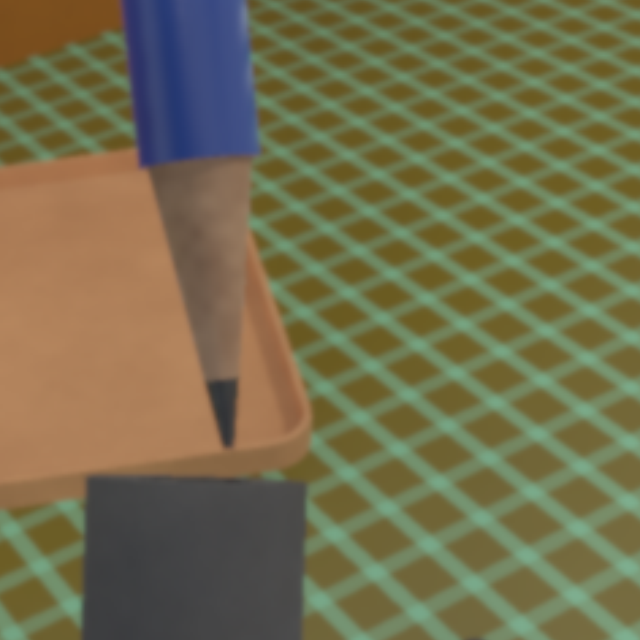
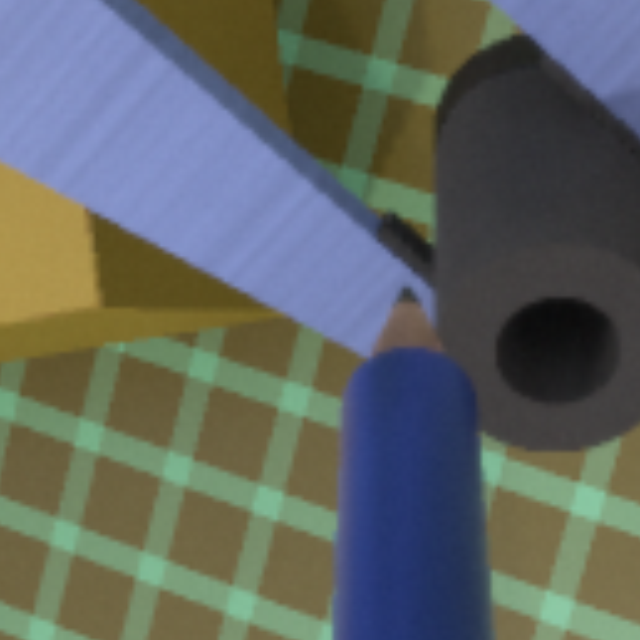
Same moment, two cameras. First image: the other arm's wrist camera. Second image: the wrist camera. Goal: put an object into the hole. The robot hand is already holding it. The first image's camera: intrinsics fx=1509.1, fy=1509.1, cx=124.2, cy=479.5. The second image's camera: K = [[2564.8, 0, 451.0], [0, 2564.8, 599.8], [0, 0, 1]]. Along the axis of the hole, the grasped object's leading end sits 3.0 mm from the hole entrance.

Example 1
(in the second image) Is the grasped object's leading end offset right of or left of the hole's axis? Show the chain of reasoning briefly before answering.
Leading end at (407, 291), hole at (558, 351)
Gap along the axis ≈ 3.0 mm
Pushed straight in, it lands at (407, 271)
Its miss has a component of 147.7 px left
Scale that way ≈ 12.78 px/mm
Offset = 147.7 / 12.78 = 11.6 mm
Answer: Left
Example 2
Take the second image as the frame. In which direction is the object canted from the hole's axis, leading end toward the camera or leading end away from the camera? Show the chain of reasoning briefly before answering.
If it were straight, the object would be seen about 31° from end-on
It's seen about 21° from end-on
Its back end leans 31 - 21 = 10° toward the camera, so its leading end points away from the camera
Answer: Away
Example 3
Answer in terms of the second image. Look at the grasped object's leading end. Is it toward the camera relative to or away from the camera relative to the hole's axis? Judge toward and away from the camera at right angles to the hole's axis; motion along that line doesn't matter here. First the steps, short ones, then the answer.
The second image: leading end at (407, 291), hole at (558, 351)
The first image: leading end at (228, 448), hole at (196, 479)
Let g be the gap along the axis, d the offset away from the second image's camera, and s the offset to the right in the second image
s ≈ -11.6 mm
In the second image it looks -5.5 mm out along the axis: 0.54 g + 0.84 d + 0.04 s = -5.5
In the first image it looks 2.5 mm out along the axis: 1.0 g + 0.02 d + 0.02 s = 2.5
Solving: g = 2.9 mm, d = -7.9 mm
Answer: Toward
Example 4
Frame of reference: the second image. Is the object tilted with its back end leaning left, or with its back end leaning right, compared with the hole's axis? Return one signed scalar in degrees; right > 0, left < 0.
1
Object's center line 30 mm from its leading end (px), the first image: (188, 59)
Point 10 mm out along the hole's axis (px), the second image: (563, 422)
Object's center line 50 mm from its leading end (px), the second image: (412, 600)
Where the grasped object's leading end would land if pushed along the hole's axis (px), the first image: (227, 486)
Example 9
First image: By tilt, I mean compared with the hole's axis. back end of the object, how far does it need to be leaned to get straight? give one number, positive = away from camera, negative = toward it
+6°
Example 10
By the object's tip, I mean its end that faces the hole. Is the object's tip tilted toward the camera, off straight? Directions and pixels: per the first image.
No.
